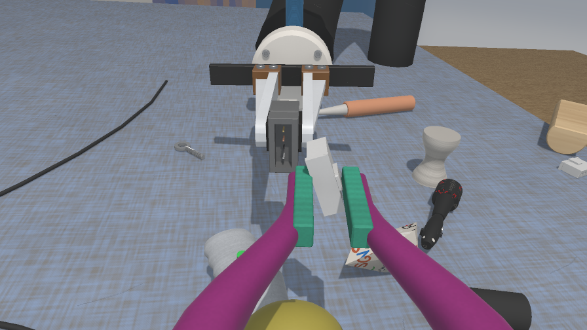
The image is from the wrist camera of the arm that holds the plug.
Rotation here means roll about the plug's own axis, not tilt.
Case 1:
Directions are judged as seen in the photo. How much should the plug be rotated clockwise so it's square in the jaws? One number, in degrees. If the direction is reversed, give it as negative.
18
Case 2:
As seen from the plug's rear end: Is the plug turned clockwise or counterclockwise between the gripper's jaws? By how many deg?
Counterclockwise, 18°
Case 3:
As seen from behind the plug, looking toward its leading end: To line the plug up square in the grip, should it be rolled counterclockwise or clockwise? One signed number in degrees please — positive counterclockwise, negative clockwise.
-18
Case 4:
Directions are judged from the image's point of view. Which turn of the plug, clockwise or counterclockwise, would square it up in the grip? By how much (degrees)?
Clockwise, 18°
